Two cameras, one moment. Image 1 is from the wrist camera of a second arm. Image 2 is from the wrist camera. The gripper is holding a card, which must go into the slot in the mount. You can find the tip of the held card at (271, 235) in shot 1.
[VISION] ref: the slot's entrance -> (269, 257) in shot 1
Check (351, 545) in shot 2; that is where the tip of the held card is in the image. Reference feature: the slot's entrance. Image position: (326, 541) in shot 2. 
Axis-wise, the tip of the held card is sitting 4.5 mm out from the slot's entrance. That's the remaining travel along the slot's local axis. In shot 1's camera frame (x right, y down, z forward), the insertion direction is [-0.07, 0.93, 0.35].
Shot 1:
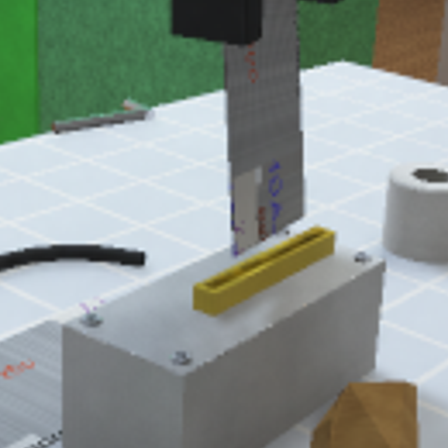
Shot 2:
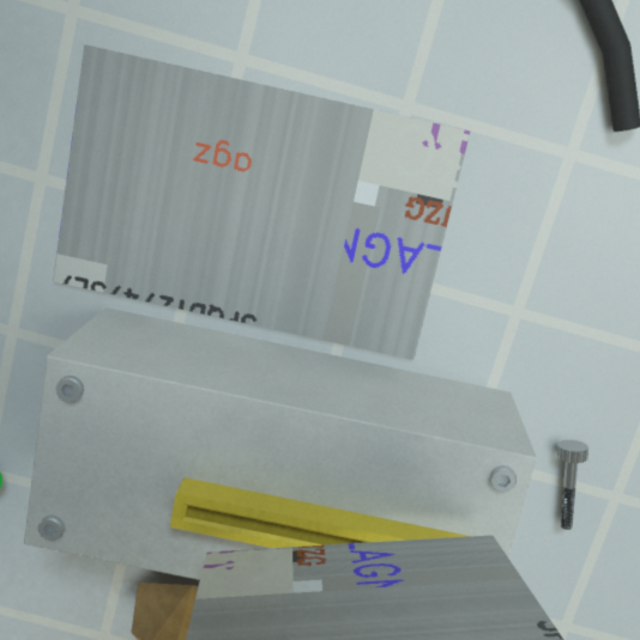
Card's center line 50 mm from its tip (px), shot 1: (264, 64)
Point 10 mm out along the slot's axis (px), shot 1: (271, 225)
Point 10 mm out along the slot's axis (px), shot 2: (322, 568)
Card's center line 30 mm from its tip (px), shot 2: (365, 612)
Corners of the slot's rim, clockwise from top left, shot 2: (186, 506), (467, 564), (464, 575), (184, 518)
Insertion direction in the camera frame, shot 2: [0.03, -0.26, 0.97]
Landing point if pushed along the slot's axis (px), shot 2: (352, 533)
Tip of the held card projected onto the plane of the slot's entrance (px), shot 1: (270, 249)

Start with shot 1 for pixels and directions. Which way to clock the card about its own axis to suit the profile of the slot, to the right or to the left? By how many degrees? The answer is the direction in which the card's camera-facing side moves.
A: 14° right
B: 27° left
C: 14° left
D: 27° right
C

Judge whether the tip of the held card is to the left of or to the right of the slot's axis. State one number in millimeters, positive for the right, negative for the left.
0

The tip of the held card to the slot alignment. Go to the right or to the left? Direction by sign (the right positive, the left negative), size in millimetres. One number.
0

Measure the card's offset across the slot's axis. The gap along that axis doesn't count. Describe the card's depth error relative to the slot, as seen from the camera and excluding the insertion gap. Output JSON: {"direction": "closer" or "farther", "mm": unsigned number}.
{"direction": "farther", "mm": 5}

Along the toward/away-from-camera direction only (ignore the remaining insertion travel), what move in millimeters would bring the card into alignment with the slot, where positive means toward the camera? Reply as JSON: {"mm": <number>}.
{"mm": 5}

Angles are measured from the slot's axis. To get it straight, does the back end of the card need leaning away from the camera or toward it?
Toward the camera

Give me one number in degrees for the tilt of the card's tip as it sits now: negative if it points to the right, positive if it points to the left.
-6°
